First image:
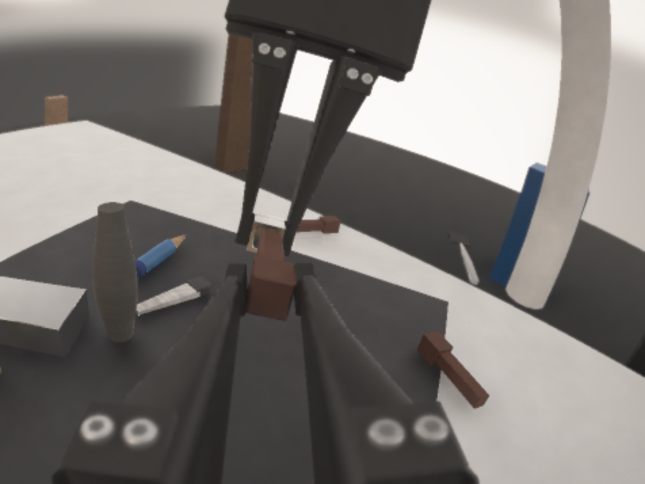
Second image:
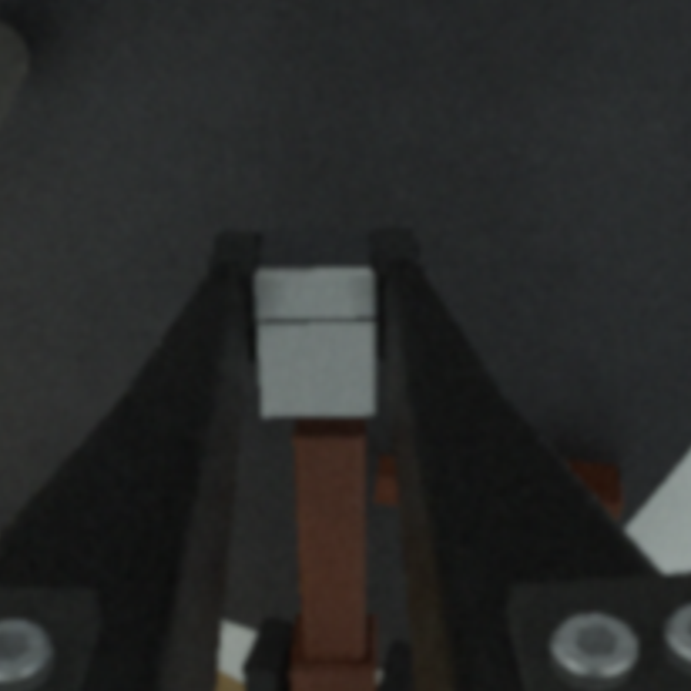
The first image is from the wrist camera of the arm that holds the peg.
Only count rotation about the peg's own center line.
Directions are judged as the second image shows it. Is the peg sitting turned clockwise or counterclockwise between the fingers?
Counterclockwise

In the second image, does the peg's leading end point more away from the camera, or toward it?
Toward

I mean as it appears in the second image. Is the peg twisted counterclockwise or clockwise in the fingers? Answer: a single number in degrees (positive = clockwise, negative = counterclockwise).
-14
